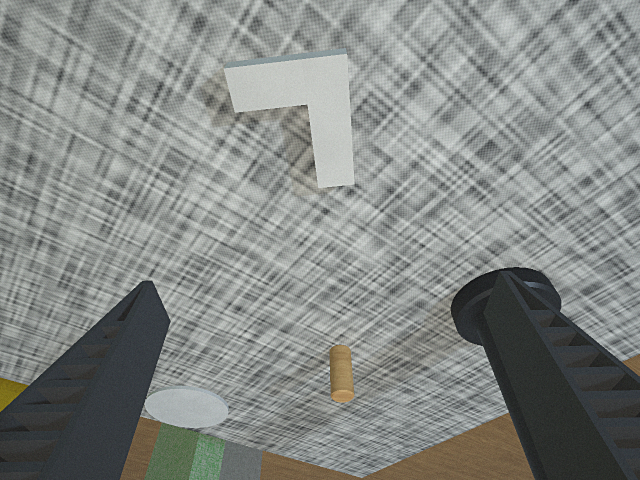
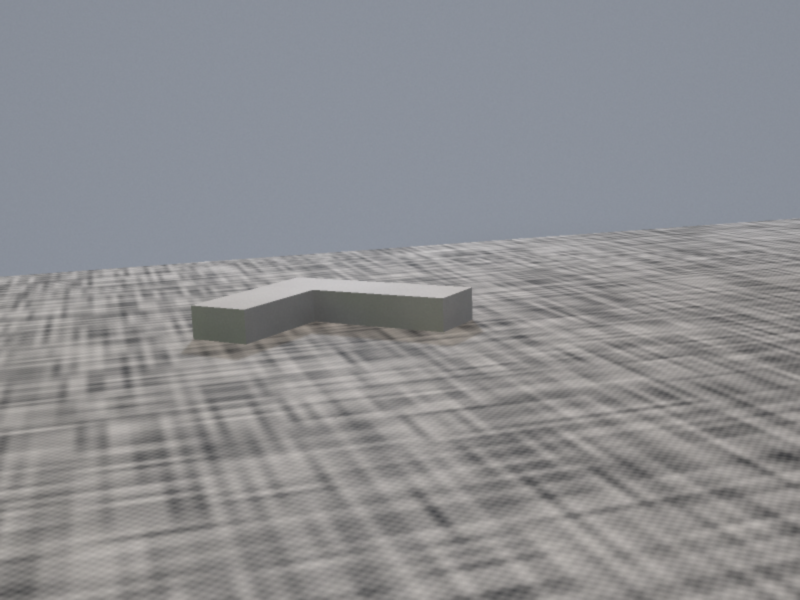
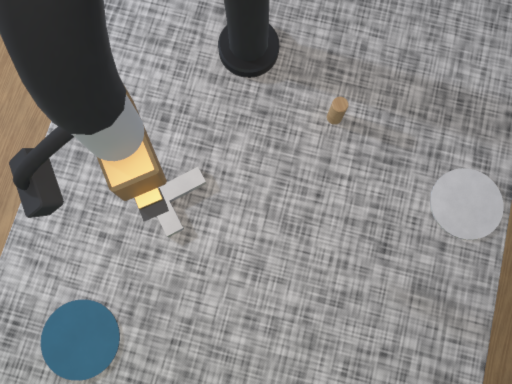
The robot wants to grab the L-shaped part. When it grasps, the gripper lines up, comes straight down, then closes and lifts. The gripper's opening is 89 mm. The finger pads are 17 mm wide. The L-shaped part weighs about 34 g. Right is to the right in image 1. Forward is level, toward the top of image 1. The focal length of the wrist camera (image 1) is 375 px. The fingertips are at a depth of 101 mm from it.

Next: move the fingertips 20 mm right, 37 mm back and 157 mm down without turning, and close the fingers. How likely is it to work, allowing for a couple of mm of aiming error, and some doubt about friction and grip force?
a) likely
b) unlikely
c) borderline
a

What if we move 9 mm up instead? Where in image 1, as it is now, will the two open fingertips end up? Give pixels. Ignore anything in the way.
(151, 328) and (503, 319)

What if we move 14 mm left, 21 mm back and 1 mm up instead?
(132, 349) and (424, 341)

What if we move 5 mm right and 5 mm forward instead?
(177, 289) and (517, 279)

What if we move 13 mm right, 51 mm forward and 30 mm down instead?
(198, 69) and (564, 57)
